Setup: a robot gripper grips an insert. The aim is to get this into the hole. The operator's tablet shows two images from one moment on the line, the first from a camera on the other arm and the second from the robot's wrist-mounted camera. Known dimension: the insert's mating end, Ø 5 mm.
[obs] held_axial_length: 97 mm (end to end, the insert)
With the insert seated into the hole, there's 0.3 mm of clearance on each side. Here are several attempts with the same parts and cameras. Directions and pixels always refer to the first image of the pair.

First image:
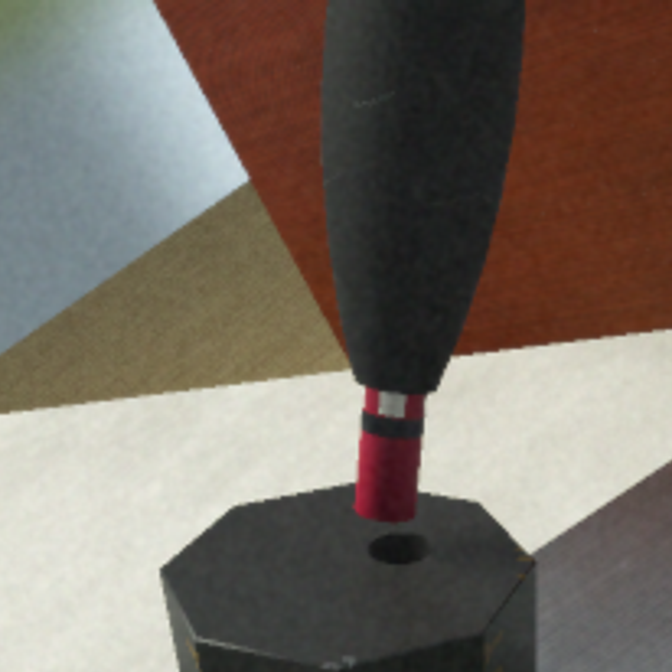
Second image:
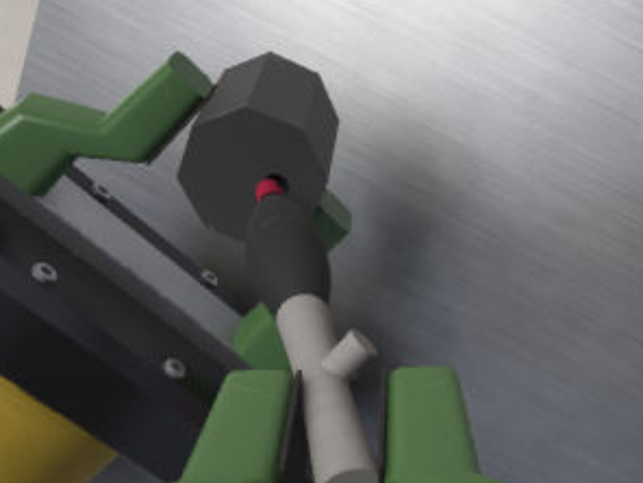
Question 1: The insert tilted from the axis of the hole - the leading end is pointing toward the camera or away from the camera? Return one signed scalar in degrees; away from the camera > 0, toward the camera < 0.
-9.9

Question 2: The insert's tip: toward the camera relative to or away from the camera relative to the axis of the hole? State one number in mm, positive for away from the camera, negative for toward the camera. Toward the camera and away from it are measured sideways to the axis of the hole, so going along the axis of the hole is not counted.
-0.3

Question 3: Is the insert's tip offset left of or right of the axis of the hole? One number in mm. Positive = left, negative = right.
1.1

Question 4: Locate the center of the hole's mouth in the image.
(400, 548)

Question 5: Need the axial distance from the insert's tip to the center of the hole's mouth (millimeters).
3.4 mm

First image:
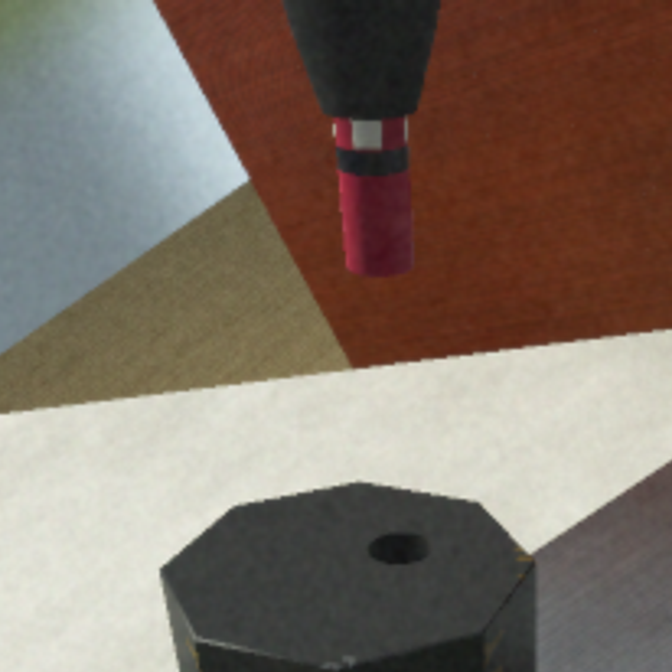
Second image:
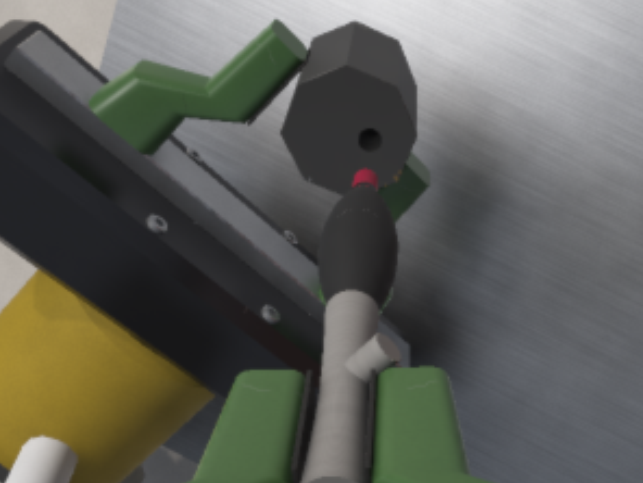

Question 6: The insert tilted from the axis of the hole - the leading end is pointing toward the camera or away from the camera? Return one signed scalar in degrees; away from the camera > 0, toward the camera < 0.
0.0

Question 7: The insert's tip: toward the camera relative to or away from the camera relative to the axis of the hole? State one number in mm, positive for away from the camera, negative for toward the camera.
0.0

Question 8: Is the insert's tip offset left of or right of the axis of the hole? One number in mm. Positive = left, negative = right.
0.0

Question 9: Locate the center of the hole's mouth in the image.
(400, 548)

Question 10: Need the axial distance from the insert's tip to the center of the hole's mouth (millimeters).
23.0 mm

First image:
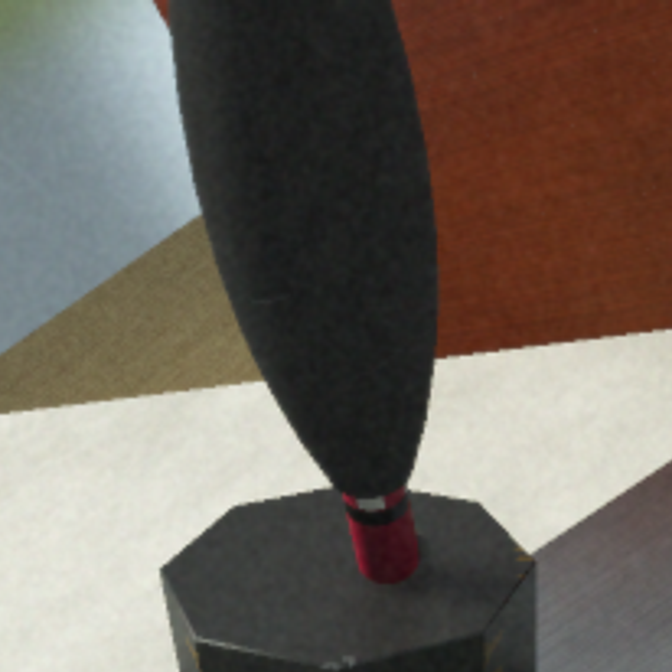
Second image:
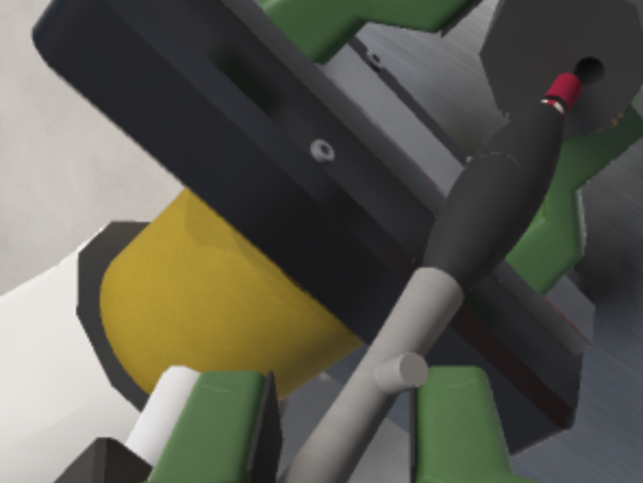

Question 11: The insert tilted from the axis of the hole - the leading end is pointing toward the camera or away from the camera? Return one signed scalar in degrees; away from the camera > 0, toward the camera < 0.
18.5

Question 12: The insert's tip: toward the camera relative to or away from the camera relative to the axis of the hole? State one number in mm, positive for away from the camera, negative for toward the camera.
-3.9

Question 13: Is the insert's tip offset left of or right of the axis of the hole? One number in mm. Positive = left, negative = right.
1.0

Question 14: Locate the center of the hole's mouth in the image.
(400, 548)

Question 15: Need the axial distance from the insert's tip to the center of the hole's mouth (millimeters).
0.9 mm

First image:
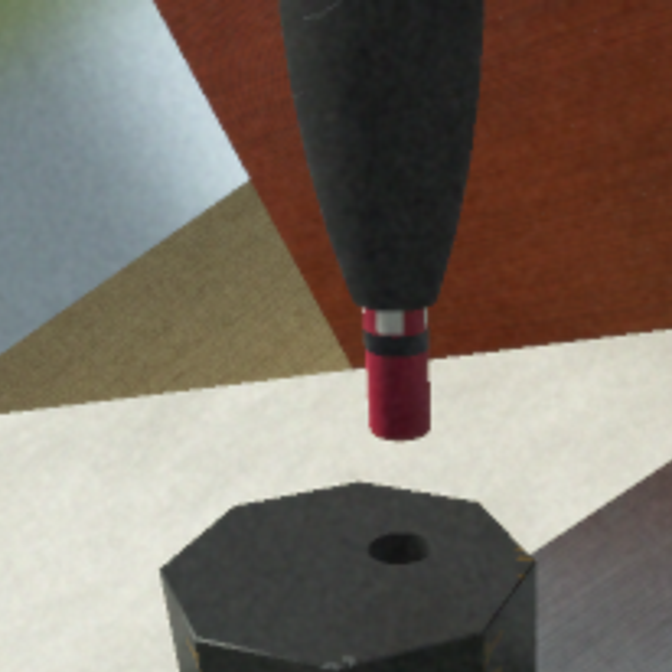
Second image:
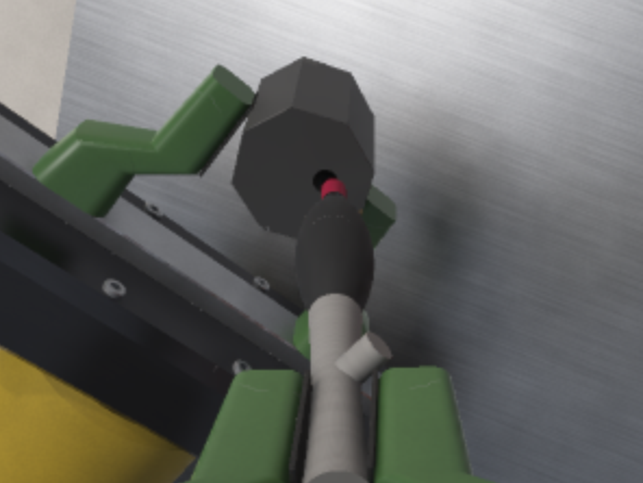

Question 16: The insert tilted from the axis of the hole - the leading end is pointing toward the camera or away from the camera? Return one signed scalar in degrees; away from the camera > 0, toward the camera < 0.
-2.1

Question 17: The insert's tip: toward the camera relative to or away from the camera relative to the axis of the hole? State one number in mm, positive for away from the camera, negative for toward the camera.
2.7

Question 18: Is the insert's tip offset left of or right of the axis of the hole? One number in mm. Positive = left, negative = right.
-0.7

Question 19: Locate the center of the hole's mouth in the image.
(400, 548)

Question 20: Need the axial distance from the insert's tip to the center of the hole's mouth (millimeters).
9.2 mm

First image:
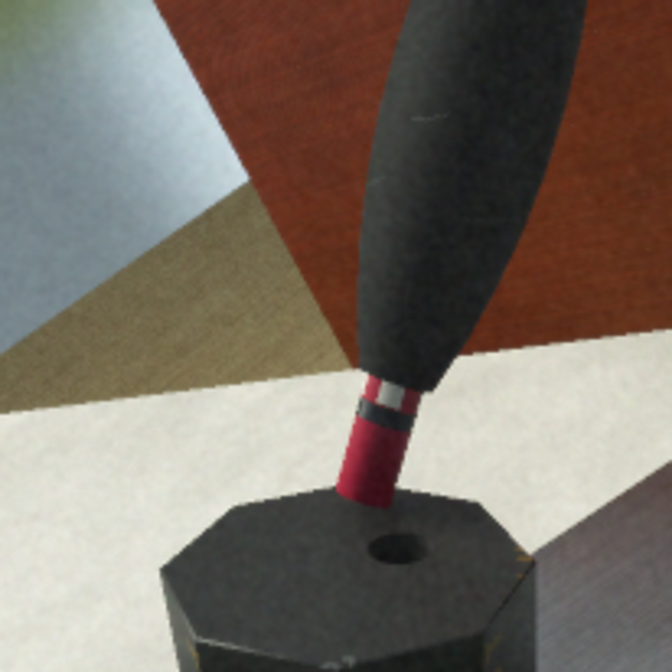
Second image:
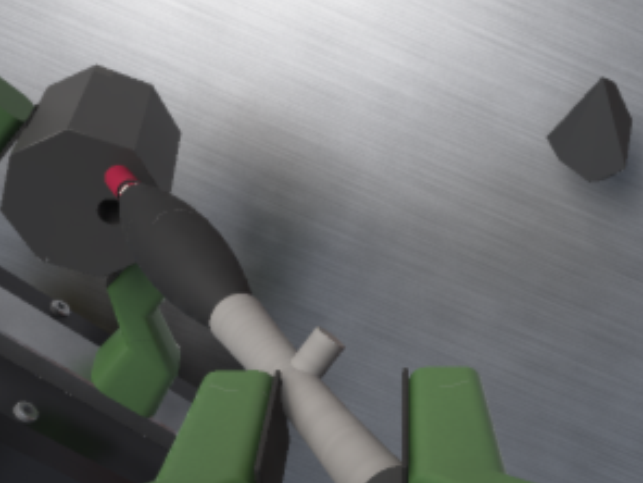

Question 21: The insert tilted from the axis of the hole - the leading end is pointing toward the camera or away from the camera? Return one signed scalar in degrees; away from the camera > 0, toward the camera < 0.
-14.3

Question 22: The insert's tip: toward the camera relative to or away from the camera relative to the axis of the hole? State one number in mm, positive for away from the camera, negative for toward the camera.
7.3

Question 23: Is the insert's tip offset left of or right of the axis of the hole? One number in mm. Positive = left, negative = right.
2.8

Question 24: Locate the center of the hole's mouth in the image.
(400, 548)

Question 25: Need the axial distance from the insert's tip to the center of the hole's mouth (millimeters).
1.1 mm
